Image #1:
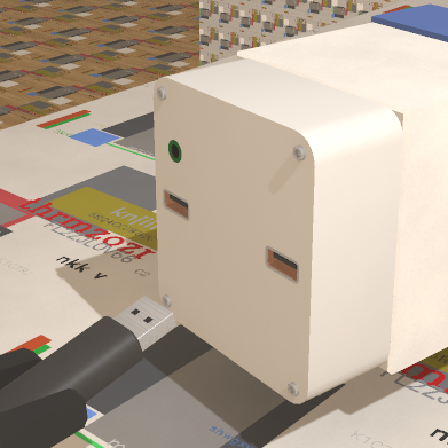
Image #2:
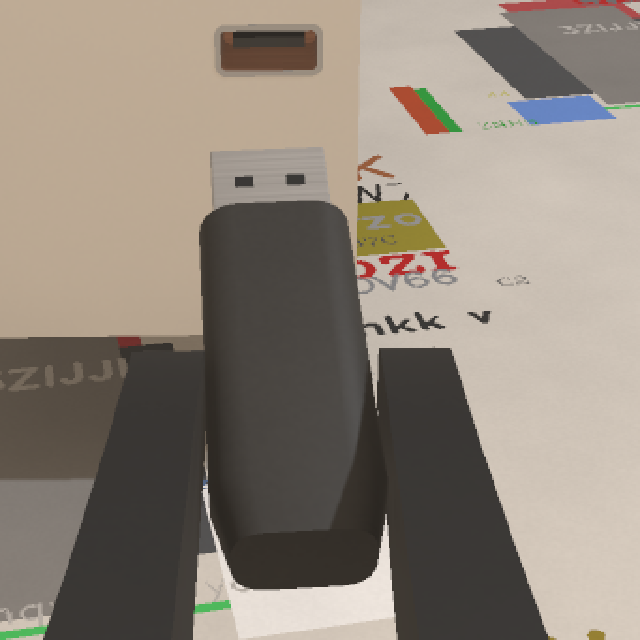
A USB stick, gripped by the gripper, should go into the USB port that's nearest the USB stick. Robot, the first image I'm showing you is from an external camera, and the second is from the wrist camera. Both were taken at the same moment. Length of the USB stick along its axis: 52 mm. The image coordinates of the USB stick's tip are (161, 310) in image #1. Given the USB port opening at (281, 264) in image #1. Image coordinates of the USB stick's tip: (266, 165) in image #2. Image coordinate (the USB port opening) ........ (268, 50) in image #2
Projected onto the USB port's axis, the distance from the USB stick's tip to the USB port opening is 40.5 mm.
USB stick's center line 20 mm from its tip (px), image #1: (99, 355)
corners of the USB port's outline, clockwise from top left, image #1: (267, 247), (297, 264), (296, 281), (267, 264)
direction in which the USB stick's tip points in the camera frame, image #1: [0.73, -0.47, 0.50]
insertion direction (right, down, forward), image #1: [0.79, -0.22, 0.57]
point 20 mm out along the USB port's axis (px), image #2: (267, 101)
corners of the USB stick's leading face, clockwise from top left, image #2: (209, 150), (323, 145), (322, 179), (211, 184)
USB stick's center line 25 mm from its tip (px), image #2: (282, 326)
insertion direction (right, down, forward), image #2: [0.00, -0.55, 0.83]
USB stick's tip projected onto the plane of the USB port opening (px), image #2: (269, 50)
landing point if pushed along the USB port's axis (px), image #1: (282, 264)
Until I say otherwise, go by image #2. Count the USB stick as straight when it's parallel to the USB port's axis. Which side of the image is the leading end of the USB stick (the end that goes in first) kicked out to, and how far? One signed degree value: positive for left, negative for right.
4°
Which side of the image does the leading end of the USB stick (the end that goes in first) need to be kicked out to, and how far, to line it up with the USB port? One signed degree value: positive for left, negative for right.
-4°
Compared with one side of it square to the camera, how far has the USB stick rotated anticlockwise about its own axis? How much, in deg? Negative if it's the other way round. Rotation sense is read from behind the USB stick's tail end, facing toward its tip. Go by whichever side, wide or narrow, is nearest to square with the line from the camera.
-4
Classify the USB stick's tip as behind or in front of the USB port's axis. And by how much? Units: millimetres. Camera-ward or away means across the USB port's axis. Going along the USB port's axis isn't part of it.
0 mm
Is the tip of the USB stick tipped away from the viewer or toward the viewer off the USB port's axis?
toward
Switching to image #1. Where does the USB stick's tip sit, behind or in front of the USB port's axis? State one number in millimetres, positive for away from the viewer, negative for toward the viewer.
0
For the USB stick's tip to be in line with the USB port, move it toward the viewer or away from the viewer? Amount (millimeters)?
0 mm
